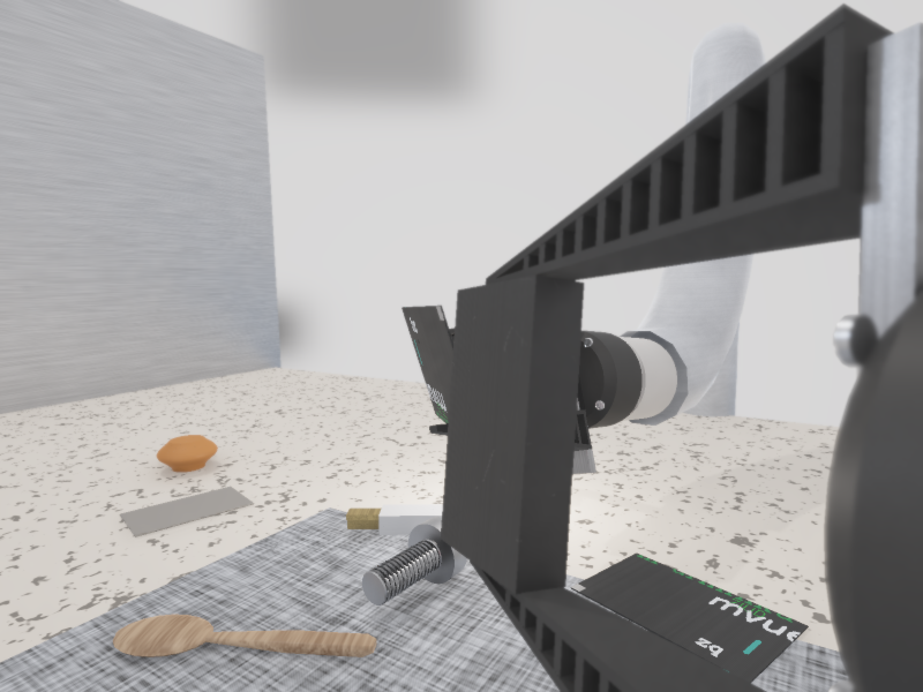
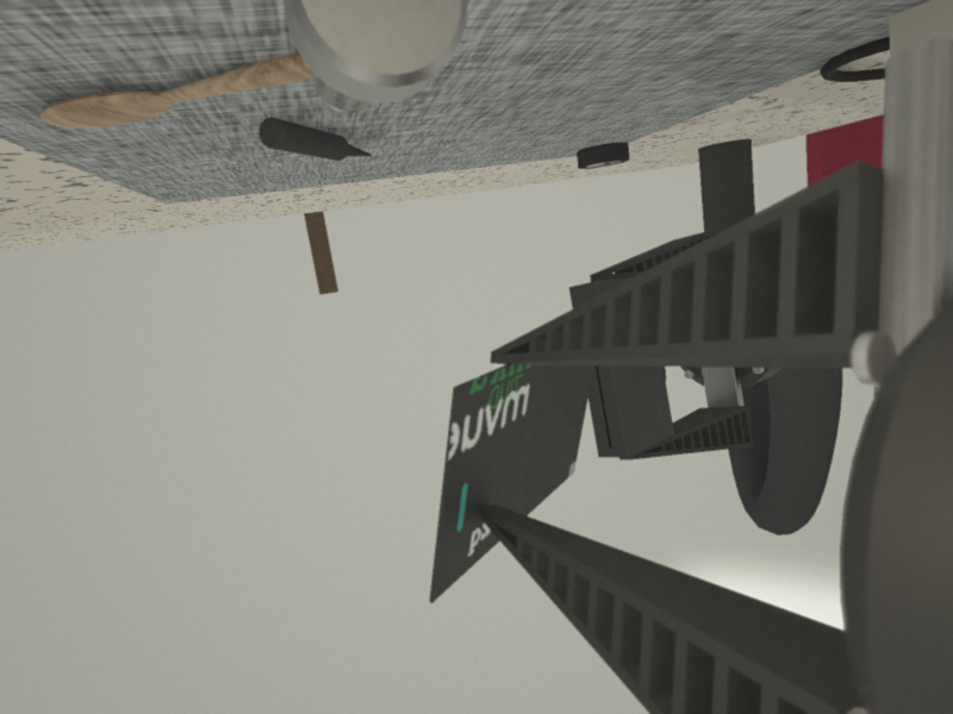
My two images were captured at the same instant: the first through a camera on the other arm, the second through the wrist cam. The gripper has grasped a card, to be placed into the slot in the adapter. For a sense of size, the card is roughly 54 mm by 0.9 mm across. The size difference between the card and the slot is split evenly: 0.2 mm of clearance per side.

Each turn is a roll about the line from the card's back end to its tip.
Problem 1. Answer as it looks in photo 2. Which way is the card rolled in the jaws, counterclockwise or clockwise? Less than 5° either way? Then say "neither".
Clockwise
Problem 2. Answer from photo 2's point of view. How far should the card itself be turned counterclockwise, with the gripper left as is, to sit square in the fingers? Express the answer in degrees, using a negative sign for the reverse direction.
13
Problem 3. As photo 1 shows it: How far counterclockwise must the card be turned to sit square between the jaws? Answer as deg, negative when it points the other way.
-13
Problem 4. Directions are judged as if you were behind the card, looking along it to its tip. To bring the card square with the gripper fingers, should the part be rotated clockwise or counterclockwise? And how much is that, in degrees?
Counterclockwise, 13°
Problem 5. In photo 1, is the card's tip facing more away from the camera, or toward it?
Toward
